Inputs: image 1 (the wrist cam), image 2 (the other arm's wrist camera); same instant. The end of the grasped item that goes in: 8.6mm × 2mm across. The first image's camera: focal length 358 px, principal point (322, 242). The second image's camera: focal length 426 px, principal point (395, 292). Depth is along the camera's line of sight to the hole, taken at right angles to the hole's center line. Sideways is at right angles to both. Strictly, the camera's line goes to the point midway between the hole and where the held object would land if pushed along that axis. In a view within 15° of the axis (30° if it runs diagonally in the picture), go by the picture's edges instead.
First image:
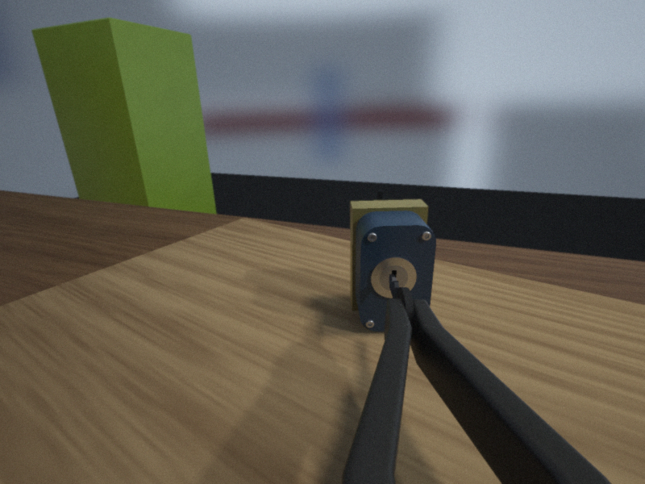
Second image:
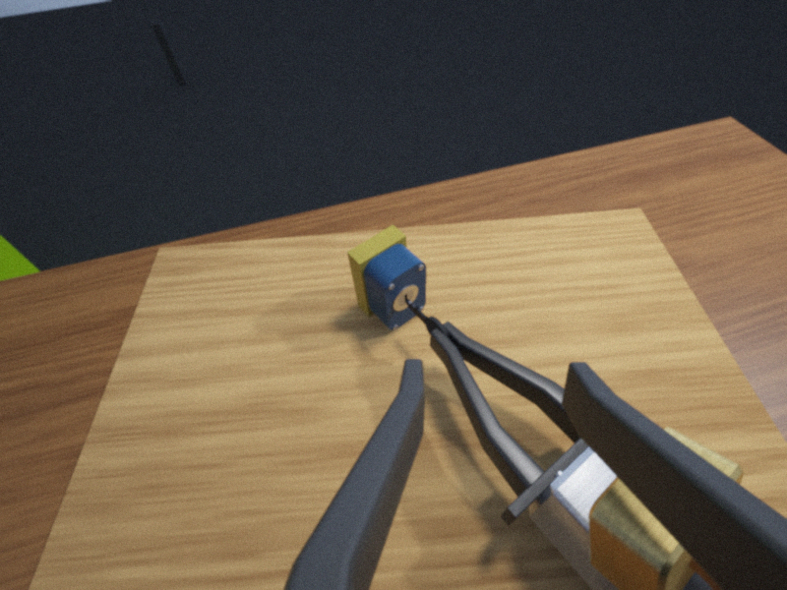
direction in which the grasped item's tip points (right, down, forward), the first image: [0.02, -0.37, 0.93]
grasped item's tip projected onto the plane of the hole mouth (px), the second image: (403, 297)
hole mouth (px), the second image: (406, 298)
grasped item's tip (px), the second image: (406, 300)
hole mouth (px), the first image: (393, 278)
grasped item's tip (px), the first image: (391, 276)
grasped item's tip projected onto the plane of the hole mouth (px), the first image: (389, 273)
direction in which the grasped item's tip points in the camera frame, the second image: [-0.60, -0.61, 0.51]
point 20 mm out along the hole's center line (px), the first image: (402, 298)
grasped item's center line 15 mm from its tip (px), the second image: (420, 314)
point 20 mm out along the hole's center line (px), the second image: (424, 315)
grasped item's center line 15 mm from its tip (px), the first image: (396, 291)
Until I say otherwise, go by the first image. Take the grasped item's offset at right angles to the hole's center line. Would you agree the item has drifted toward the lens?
Yes
